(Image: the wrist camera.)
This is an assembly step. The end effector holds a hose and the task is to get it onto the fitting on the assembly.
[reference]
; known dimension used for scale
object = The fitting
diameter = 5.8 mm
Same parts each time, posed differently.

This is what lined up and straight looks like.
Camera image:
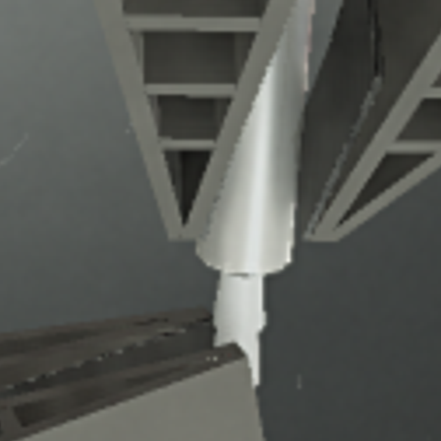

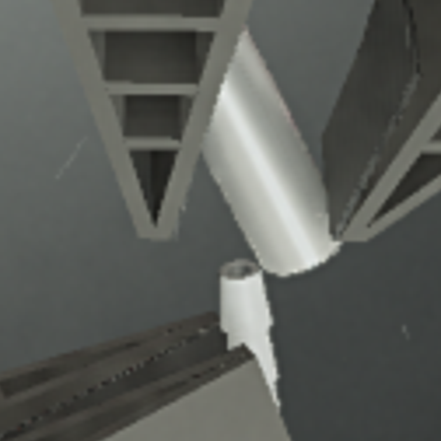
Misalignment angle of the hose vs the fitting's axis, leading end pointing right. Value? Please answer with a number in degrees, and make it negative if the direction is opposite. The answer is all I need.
19

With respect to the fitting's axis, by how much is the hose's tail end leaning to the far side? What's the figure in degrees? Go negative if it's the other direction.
-3

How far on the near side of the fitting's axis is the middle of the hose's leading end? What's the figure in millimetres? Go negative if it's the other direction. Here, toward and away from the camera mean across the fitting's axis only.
-0.9

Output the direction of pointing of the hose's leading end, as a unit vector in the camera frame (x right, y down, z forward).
[0.47, 0.81, 0.35]

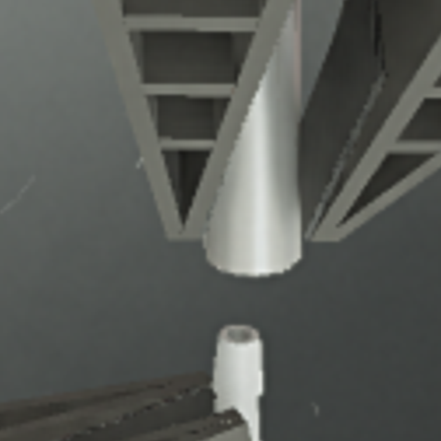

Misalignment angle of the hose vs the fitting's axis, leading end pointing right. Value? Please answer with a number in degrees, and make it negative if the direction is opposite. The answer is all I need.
3

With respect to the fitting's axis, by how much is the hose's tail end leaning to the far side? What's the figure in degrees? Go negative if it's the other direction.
1

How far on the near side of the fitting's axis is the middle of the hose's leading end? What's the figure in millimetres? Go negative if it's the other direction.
-0.9

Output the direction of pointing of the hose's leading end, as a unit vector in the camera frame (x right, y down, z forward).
[0.06, 0.94, 0.34]

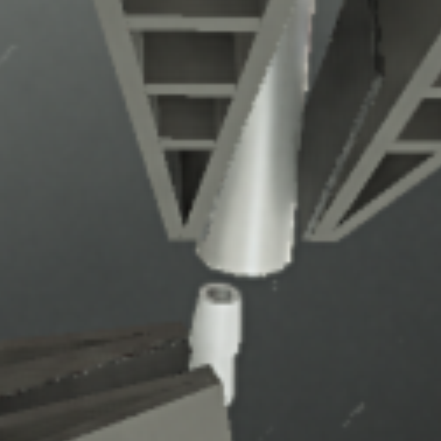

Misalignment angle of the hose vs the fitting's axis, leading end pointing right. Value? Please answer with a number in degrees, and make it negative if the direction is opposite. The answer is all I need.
3

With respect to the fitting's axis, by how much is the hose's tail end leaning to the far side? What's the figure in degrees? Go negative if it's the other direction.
6

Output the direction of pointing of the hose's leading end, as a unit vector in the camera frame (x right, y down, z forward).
[-0.02, 0.93, 0.37]

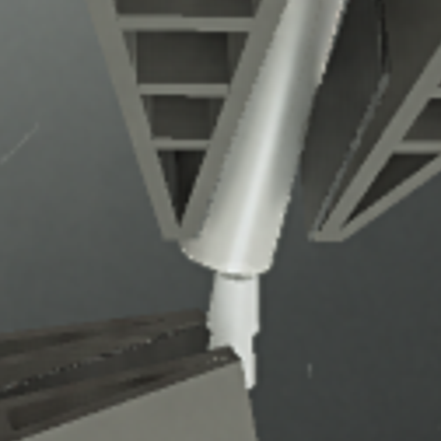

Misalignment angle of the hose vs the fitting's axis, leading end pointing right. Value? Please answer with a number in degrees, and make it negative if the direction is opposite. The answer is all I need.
-10

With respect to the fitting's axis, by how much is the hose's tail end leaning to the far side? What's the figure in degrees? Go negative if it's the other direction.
4

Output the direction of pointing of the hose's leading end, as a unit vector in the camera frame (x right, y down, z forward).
[-0.19, 0.92, 0.34]

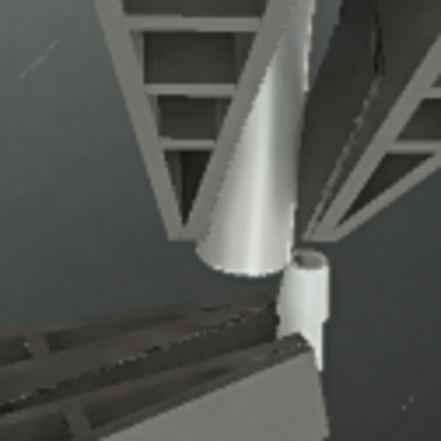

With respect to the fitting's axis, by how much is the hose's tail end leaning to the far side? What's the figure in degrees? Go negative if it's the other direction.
6

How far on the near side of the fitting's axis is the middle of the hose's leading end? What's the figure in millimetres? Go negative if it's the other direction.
1.4

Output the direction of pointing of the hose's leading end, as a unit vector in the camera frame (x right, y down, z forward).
[-0.02, 0.93, 0.37]

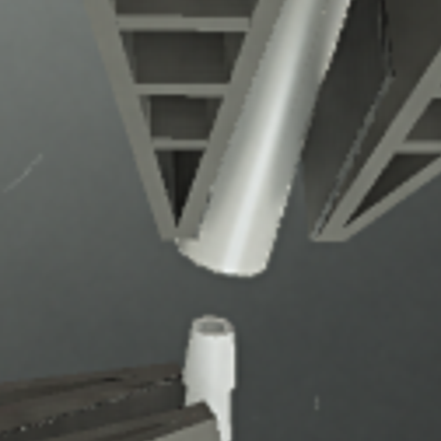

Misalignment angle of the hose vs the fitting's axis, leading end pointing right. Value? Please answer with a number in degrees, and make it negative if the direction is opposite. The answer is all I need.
-12

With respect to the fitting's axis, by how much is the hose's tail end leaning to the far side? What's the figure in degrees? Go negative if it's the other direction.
2

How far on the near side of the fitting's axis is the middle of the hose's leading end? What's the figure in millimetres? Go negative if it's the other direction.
-5.0

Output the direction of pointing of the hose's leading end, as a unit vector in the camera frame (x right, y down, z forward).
[-0.22, 0.91, 0.35]
